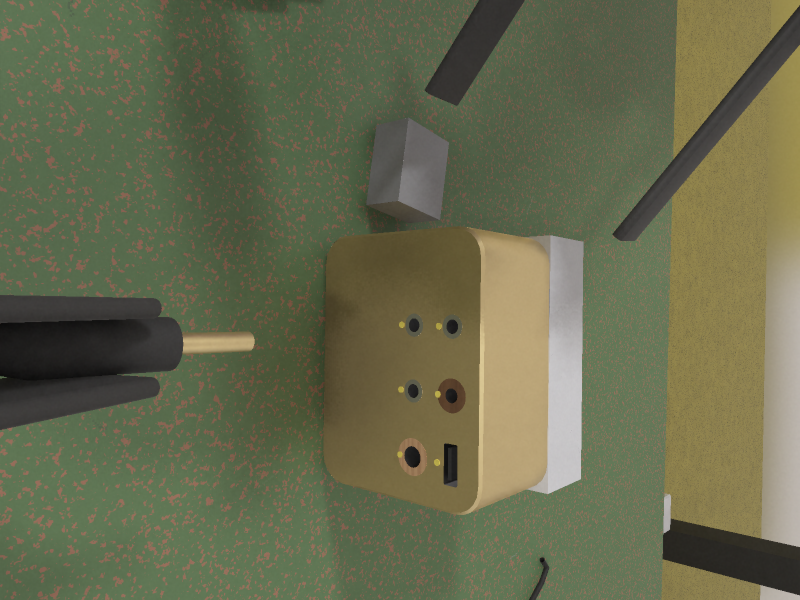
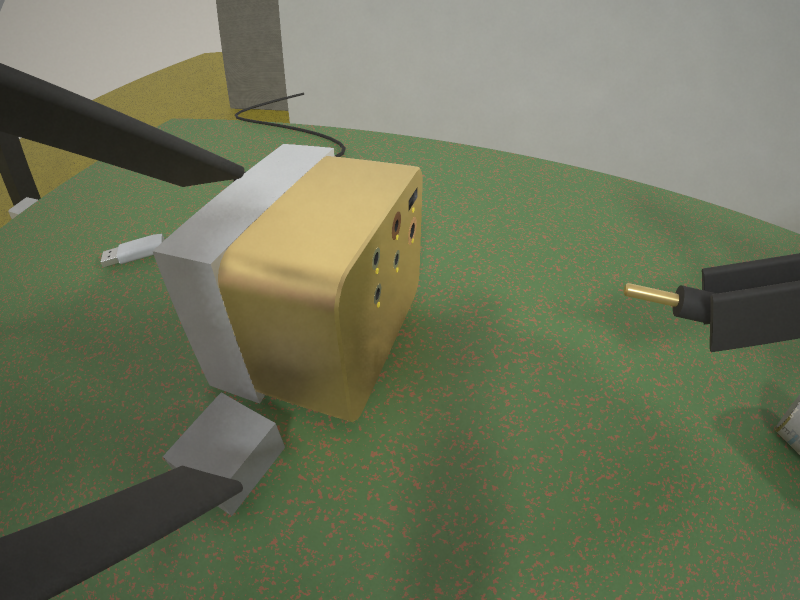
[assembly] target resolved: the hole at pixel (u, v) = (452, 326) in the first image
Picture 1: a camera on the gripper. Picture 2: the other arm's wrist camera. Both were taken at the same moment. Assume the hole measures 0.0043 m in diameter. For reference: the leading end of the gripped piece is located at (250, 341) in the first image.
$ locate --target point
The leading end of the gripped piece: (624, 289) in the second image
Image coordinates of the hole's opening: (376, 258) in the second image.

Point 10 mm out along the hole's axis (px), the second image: (406, 264)
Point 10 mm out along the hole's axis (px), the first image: (431, 327)
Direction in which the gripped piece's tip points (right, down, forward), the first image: [0.64, 0.02, 0.77]
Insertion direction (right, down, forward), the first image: [0.65, 0.02, 0.76]
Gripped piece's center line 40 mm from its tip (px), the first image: (35, 348)
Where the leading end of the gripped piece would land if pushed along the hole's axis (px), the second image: (377, 239)
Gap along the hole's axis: 77.5 mm
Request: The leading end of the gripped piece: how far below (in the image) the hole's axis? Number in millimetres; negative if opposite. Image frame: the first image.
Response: 1.9
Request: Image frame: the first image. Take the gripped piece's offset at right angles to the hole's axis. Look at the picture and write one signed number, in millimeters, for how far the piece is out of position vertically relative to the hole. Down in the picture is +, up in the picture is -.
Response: +1.9 mm
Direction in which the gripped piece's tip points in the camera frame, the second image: [-0.95, -0.19, 0.25]
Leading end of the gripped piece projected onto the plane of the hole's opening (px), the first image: (470, 332)
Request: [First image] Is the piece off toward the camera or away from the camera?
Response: toward the camera
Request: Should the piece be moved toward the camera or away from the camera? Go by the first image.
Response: away from the camera
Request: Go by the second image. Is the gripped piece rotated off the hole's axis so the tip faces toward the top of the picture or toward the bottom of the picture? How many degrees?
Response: Down, 1°
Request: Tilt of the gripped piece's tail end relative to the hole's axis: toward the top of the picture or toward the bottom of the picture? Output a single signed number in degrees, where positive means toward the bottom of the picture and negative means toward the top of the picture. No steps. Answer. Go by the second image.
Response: -1
